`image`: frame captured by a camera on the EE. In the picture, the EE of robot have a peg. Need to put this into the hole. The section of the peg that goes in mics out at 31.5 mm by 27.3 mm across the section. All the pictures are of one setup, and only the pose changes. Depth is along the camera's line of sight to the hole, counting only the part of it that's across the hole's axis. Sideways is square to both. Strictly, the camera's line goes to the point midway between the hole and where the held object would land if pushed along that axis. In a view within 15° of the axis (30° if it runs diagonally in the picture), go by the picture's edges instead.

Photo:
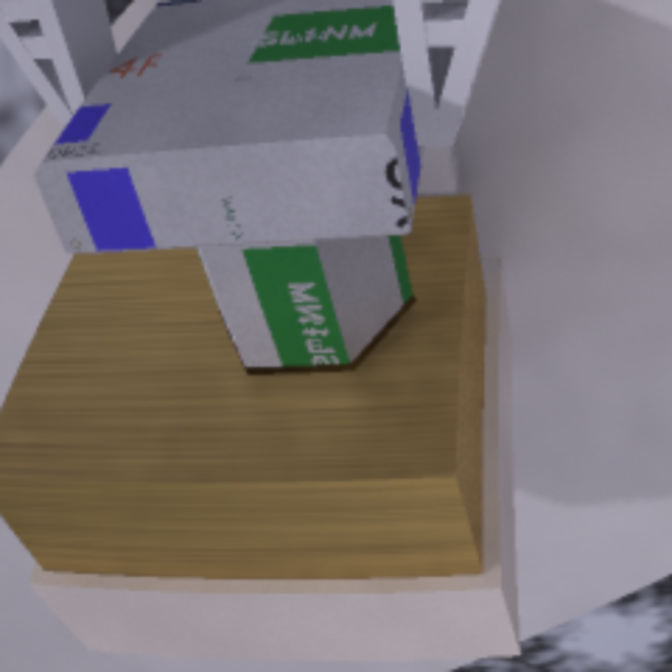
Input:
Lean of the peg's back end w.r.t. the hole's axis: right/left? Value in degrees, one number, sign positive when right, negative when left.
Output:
0
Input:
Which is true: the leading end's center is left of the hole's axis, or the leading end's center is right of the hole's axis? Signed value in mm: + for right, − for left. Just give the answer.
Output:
-0.1
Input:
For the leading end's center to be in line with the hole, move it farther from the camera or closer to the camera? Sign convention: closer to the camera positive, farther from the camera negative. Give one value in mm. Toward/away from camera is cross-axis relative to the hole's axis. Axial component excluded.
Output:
0.0
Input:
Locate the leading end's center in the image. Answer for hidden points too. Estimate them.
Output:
(314, 305)
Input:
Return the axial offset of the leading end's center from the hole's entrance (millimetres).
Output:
0.2 mm

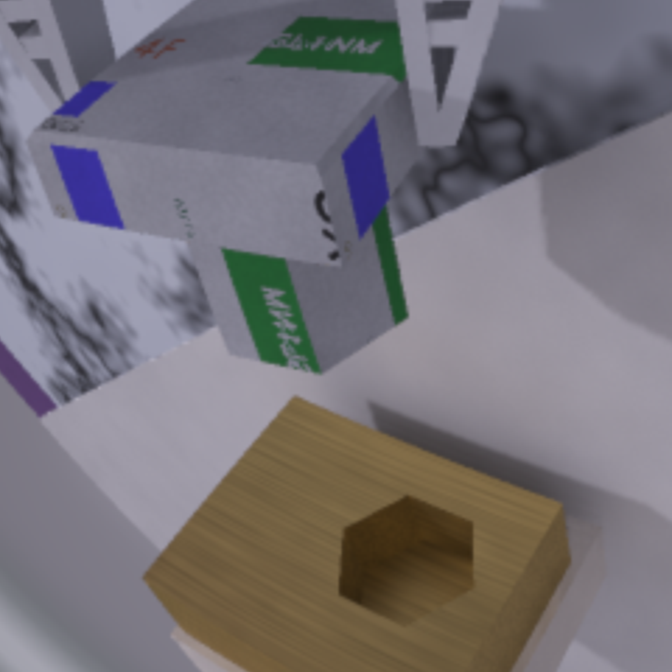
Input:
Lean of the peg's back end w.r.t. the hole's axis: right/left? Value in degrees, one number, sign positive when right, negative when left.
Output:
0
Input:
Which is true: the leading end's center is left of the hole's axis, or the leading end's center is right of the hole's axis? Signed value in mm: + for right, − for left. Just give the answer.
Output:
-0.1
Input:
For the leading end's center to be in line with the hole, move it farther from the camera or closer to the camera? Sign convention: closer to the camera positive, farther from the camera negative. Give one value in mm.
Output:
0.0
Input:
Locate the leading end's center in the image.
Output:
(317, 307)
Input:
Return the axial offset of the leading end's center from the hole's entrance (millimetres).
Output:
69.5 mm

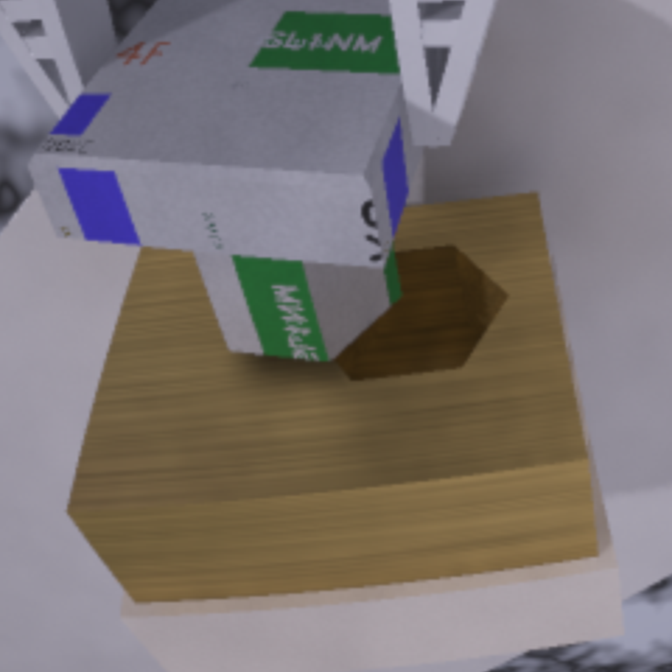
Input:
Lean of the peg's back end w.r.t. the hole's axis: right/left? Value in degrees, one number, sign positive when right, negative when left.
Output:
2
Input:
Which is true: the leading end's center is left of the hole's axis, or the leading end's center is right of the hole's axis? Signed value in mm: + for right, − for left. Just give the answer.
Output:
-14.4
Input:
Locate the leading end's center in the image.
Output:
(305, 292)
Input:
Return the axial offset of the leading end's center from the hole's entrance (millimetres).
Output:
2.8 mm

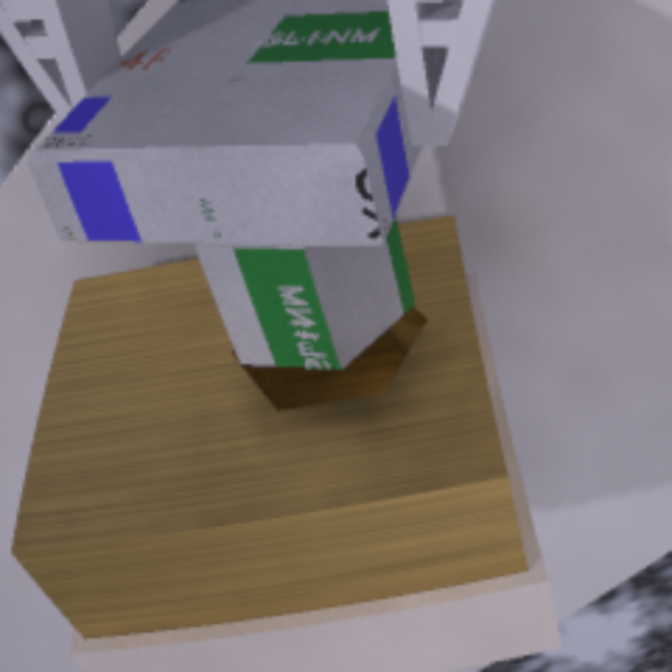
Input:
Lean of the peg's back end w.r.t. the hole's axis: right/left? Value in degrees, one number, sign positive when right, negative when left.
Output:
-1
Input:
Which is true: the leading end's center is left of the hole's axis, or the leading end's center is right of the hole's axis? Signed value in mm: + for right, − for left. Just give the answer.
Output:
-0.1
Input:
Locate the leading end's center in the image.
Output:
(318, 307)
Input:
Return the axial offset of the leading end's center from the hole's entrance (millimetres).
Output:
6.1 mm

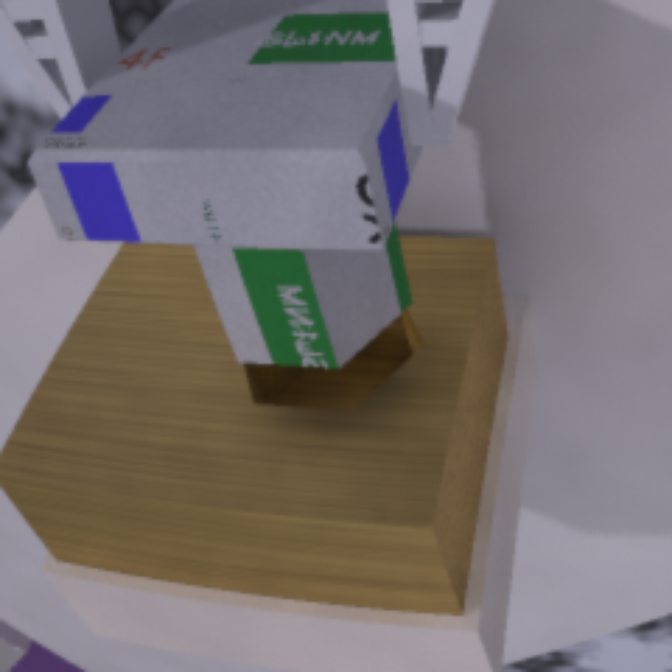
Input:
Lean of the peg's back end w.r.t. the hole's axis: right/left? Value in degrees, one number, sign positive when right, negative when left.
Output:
0
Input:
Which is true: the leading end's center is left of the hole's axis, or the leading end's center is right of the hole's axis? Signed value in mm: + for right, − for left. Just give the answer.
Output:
0.0
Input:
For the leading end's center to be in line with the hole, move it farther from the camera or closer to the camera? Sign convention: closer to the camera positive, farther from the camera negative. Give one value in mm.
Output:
0.0
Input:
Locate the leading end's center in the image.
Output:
(315, 305)
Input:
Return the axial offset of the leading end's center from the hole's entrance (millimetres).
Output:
7.4 mm

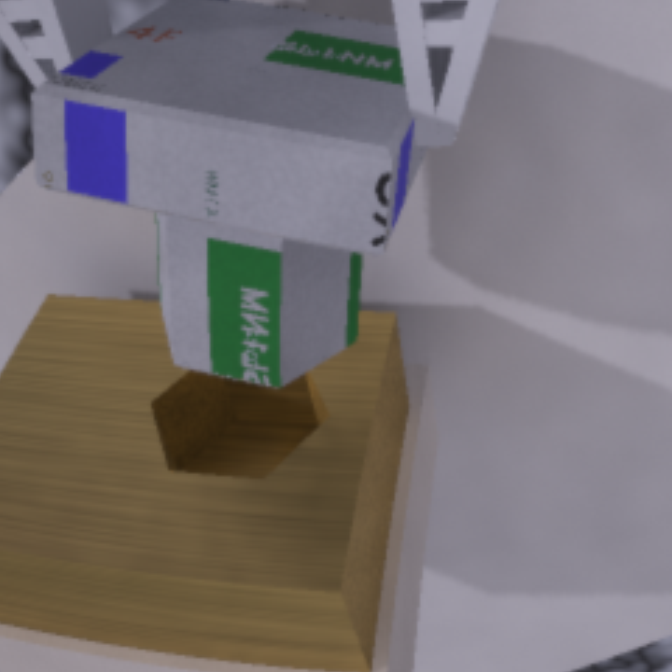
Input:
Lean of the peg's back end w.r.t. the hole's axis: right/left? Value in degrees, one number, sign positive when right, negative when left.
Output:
11
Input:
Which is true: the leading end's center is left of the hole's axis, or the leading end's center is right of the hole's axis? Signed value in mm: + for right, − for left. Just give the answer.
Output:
6.5
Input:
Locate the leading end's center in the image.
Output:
(255, 327)
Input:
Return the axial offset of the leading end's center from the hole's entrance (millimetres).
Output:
18.5 mm

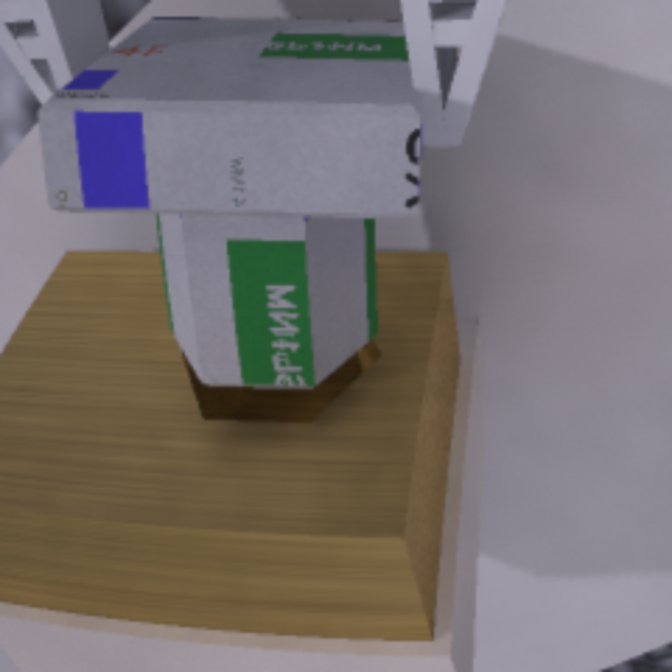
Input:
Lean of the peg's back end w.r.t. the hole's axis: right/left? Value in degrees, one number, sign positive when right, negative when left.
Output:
8
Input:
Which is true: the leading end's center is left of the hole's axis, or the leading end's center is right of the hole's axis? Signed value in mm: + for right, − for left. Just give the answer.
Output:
-0.1
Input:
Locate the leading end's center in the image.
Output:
(273, 339)
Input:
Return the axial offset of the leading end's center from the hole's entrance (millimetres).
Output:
2.8 mm

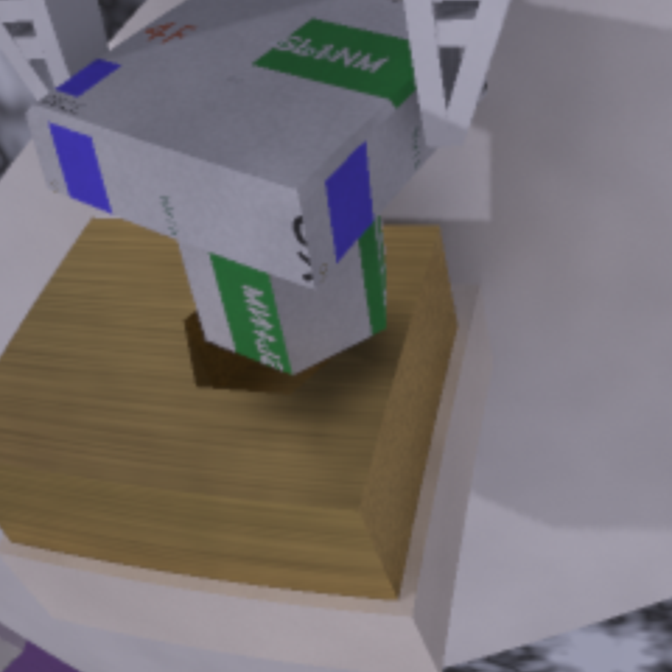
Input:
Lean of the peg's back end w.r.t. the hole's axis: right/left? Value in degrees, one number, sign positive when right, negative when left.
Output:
4
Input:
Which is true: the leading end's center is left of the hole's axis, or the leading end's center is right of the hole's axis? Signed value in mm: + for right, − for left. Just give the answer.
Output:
5.6
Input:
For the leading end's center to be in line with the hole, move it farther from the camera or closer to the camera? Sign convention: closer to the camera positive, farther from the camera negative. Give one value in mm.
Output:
-3.9
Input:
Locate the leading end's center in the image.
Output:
(299, 302)
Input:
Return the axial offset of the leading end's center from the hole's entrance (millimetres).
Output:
5.5 mm
